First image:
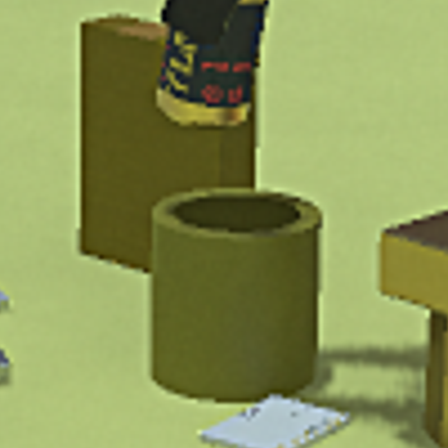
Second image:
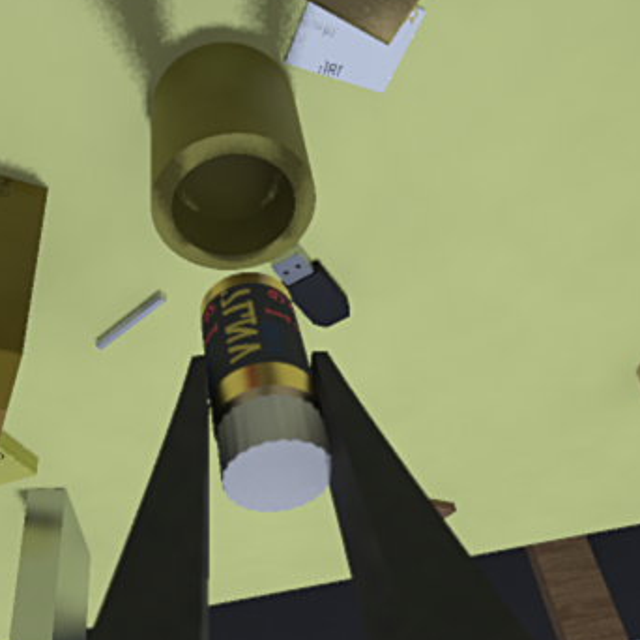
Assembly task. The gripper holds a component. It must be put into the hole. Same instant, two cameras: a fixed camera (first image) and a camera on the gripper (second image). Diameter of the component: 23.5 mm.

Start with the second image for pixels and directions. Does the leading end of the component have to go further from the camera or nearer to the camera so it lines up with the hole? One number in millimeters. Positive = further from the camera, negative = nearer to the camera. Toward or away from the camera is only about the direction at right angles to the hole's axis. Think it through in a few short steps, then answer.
The second image: leading end at [245, 306], hole at [233, 208]
The first image: leading end at [200, 114], hole at [237, 212]
Let g be the gap along the axis, d the offset away from the second image's camera, and s the offset to the right in the second image
s ≈ 0.2 mm
In the second image it looks 24.2 mm out along the axis: 0.62 g + 0.78 d = 24.2
In the first image it looks 25.4 mm out along the axis: 0.95 g + 0.06 d - 0.29 s = 25.4
Solving: g = 26.2 mm, d = 10.2 mm
=> -10.2

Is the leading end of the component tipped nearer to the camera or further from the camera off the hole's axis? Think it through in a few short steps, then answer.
Leading end at [245, 306]
50 mm back along its center line: [273, 455]
If it were straight, that would be at [264, 479]
The difference has a component of 19.8 px nearer to the camera
At about 2.41 px/mm, that's 19.8 / 2.41 = 8.2 mm
Its back end leans asin(8.2 / 50) = 9° that way, so its leading end points further from the camera
=> further

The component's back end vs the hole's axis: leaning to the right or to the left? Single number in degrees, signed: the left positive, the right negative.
-3

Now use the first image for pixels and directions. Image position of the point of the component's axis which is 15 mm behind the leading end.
[210, 60]

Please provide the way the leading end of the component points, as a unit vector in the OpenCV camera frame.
[-0.23, 0.92, 0.31]

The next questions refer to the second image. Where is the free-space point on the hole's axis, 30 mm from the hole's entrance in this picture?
[242, 289]

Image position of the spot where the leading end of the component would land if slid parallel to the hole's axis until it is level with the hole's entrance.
[237, 238]

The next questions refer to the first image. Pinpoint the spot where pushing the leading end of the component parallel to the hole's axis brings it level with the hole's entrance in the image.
[198, 209]

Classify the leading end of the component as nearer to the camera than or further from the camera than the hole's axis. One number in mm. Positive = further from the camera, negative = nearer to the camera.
+2.0

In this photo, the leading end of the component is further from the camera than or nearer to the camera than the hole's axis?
further
